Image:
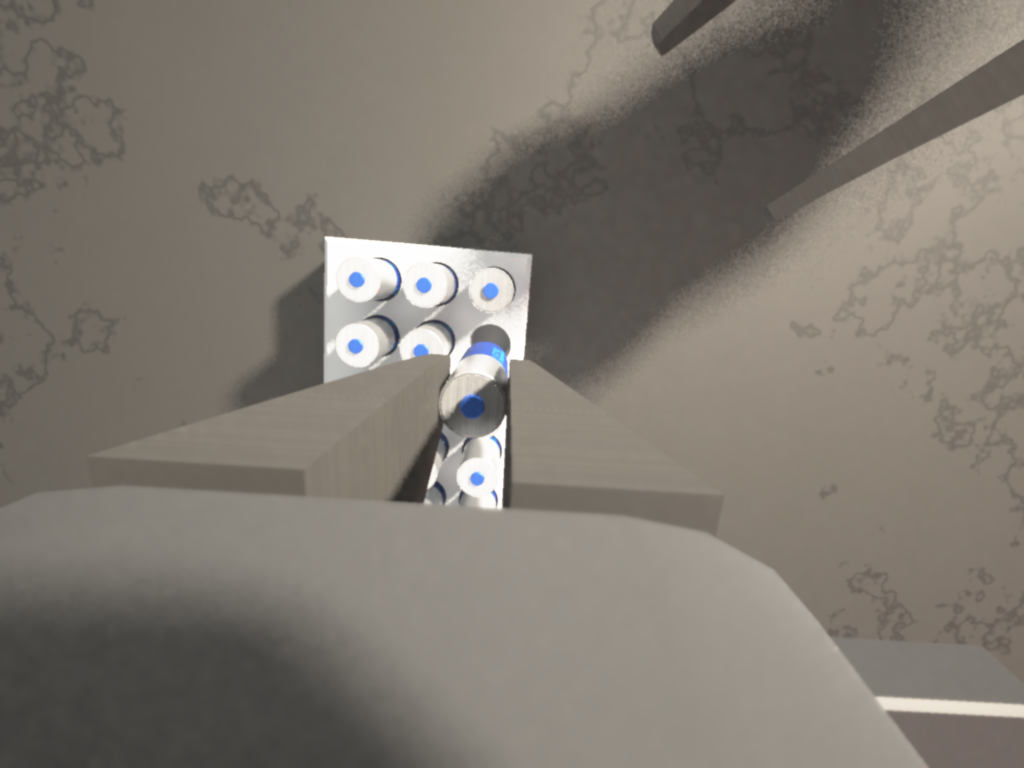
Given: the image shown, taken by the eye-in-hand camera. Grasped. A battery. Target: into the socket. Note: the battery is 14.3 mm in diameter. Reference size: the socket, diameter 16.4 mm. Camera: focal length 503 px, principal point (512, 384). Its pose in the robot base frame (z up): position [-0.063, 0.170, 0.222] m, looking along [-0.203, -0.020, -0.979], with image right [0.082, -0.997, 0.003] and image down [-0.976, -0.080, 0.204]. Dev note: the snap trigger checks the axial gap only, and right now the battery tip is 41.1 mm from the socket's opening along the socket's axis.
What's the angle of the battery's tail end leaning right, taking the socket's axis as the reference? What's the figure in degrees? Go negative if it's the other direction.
0
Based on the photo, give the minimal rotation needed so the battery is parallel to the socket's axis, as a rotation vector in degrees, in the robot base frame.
[0, 0, 0]
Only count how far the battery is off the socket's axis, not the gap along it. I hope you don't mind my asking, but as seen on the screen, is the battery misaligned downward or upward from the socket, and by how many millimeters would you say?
Downward, 0.7 mm
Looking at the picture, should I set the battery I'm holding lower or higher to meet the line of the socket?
higher
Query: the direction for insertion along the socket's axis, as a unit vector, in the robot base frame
[0.00, 0.00, -1.00]
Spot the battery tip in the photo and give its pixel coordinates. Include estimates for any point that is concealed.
(484, 365)
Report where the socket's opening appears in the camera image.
(489, 345)
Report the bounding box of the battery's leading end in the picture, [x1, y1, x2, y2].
[461, 341, 508, 388]
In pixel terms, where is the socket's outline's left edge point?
(468, 345)
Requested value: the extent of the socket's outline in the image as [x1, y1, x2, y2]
[468, 323, 511, 366]
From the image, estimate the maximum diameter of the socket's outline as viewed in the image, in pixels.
43 px
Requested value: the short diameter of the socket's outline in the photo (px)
42 px
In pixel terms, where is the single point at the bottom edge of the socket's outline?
(490, 366)
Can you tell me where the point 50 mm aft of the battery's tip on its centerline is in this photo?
(472, 405)
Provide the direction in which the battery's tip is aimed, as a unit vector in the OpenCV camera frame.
[0.00, -0.20, 0.98]
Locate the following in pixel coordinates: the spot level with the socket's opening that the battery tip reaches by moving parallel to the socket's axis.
(490, 347)
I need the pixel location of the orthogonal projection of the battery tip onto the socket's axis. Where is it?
(484, 362)
